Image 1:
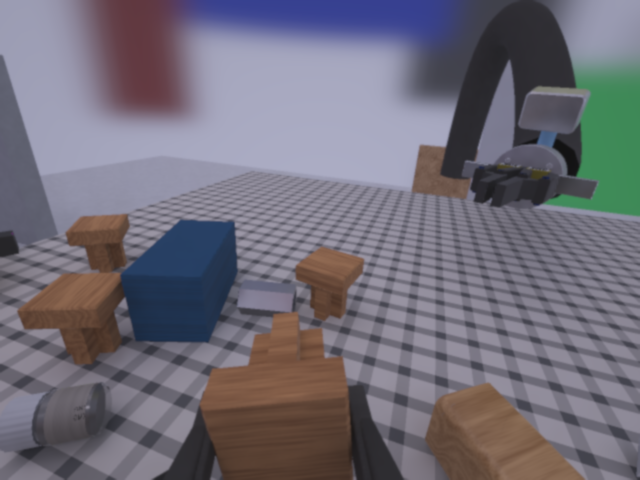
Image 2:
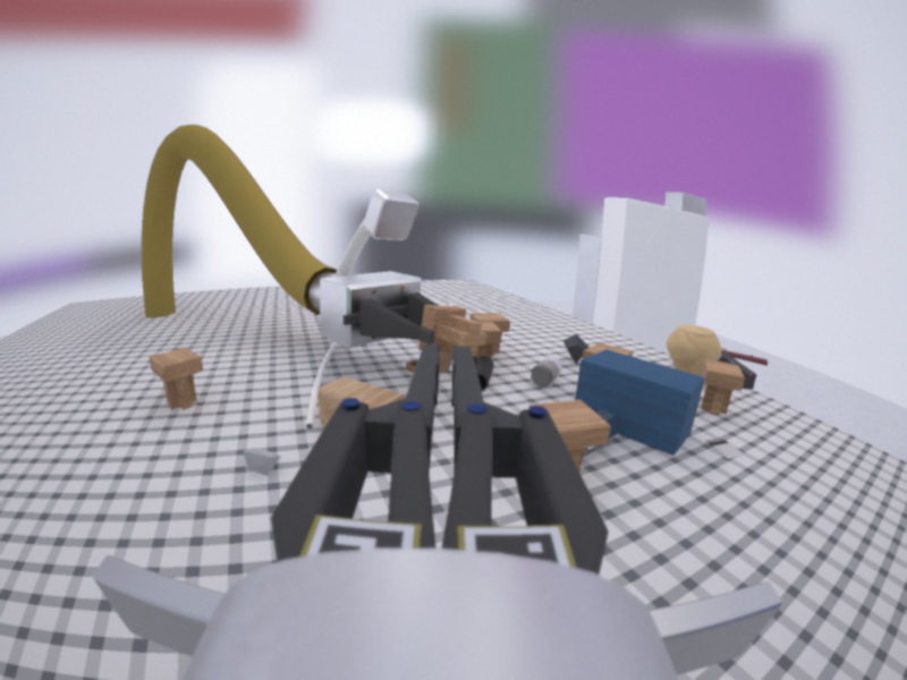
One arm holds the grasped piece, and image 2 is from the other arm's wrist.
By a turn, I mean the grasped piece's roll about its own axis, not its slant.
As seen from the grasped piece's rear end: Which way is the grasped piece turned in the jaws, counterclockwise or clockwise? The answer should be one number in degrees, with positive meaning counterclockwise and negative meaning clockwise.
8
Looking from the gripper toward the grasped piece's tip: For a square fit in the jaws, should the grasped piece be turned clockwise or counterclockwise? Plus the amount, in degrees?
Clockwise, 8 deg
